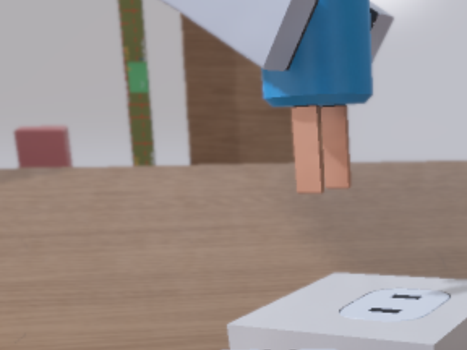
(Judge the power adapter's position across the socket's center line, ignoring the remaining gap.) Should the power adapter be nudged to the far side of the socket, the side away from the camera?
Yes

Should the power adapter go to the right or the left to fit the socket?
It should go to the right.

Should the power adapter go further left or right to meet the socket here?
right

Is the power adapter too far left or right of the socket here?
left
